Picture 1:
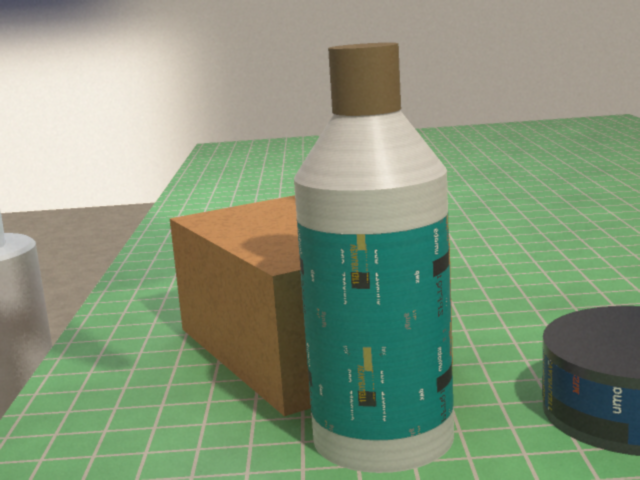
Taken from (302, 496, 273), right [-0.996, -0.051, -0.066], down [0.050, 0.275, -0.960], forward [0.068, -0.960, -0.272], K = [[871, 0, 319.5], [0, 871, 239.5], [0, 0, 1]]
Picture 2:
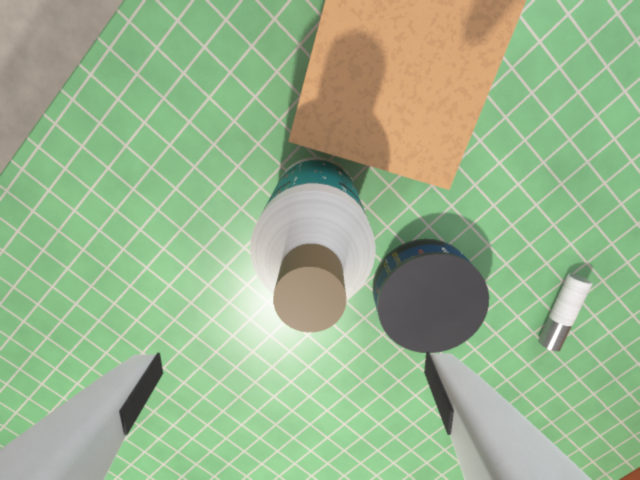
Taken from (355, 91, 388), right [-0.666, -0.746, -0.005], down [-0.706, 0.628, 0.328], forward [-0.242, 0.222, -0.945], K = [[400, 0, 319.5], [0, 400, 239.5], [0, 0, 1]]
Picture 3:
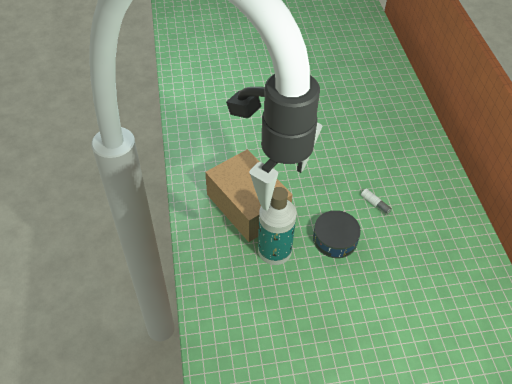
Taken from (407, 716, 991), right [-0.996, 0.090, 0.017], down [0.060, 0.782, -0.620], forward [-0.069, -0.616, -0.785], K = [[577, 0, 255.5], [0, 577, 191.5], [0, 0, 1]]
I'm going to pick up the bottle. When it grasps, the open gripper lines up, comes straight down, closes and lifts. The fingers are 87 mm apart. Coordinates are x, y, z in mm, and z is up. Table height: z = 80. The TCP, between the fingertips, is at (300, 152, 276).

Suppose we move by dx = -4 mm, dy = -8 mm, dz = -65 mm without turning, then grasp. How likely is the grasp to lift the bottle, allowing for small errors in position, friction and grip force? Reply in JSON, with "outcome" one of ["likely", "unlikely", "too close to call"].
{"outcome": "too close to call"}
